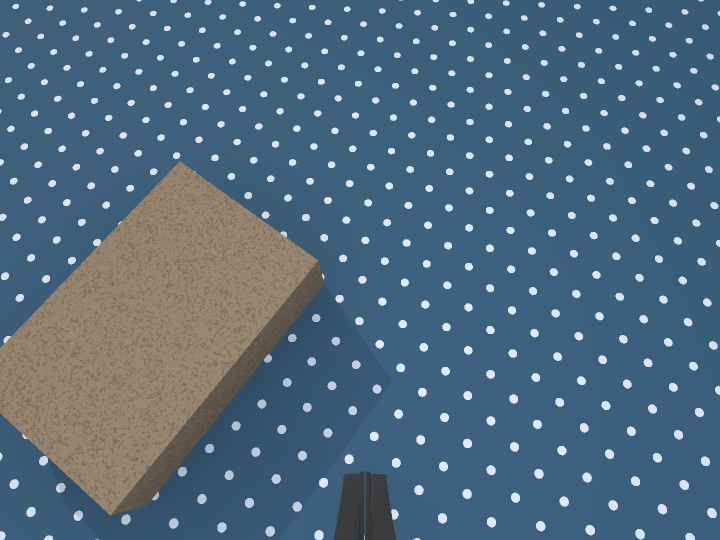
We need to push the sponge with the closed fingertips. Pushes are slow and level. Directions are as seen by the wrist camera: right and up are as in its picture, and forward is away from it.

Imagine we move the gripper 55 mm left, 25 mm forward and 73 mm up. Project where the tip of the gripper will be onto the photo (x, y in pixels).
[202, 240]

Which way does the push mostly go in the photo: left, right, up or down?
up

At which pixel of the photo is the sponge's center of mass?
[164, 328]

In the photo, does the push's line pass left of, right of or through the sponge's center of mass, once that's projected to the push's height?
Right of it

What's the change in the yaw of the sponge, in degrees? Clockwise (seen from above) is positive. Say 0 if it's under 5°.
-40
